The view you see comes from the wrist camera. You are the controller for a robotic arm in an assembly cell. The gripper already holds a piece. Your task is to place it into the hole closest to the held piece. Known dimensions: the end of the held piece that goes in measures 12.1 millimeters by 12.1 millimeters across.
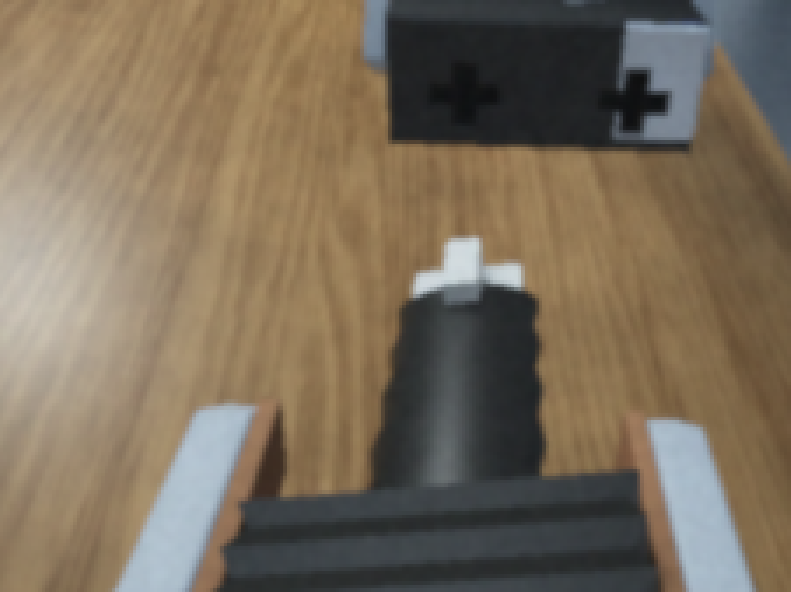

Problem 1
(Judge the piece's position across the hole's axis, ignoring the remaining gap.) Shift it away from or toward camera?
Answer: Away
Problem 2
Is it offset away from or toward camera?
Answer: Toward
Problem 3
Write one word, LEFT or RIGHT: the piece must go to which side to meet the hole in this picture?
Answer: LEFT
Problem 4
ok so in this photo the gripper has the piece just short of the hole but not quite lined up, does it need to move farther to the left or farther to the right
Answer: farther to the left
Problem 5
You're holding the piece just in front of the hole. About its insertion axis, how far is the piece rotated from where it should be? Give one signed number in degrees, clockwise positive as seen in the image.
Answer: -9°
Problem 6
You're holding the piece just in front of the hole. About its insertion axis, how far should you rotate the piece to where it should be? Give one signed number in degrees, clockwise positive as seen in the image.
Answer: +9°
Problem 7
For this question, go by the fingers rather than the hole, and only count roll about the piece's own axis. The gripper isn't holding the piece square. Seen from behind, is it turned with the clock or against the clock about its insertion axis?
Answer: It's turned against the clock.
